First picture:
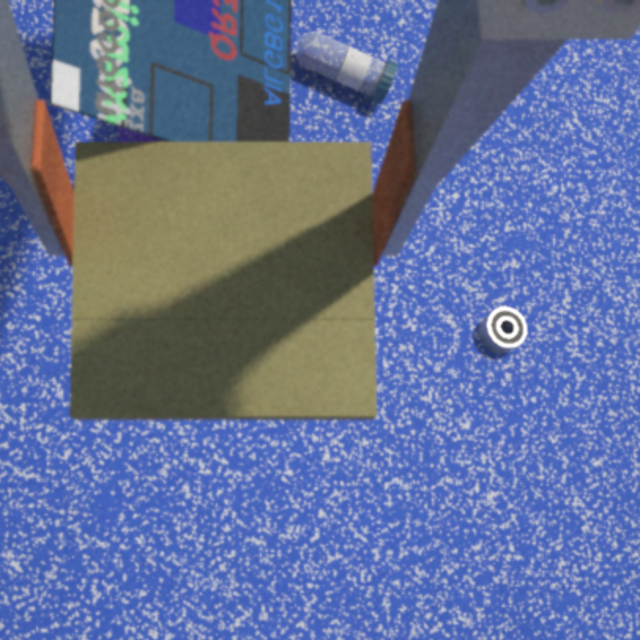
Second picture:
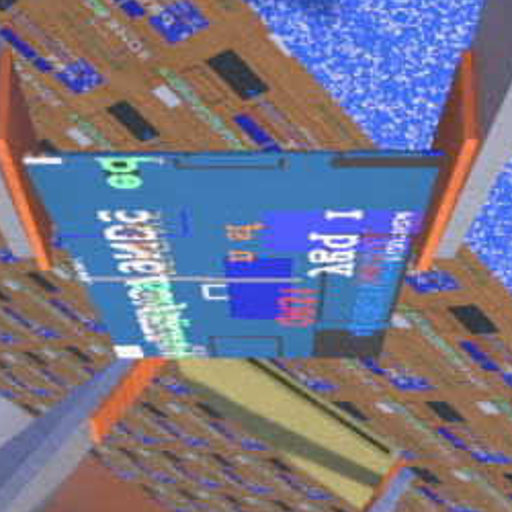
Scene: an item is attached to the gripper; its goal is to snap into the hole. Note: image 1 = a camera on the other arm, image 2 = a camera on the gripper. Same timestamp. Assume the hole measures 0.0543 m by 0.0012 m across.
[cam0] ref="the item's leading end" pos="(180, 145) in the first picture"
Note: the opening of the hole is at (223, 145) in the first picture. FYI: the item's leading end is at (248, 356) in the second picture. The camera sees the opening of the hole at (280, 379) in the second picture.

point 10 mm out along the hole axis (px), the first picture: (223, 97)
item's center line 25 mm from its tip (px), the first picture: (183, 24)
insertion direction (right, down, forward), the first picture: [0.00, 0.99, -0.11]
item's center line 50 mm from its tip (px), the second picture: (239, 263)
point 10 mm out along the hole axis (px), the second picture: (280, 363)
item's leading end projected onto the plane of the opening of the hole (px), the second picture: (248, 356)
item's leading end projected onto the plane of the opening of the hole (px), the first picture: (180, 146)

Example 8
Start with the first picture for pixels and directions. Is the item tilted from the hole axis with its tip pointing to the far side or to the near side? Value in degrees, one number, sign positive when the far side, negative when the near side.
1.6

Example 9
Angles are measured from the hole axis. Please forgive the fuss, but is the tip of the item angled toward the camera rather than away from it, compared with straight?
No

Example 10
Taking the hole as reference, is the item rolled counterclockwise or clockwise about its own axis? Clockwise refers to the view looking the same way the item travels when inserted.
counterclockwise

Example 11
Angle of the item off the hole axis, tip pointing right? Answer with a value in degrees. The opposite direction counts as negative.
-1.1

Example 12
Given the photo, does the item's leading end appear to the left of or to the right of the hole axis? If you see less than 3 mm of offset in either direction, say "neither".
left

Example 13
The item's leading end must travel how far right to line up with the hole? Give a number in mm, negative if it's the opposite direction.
8.4
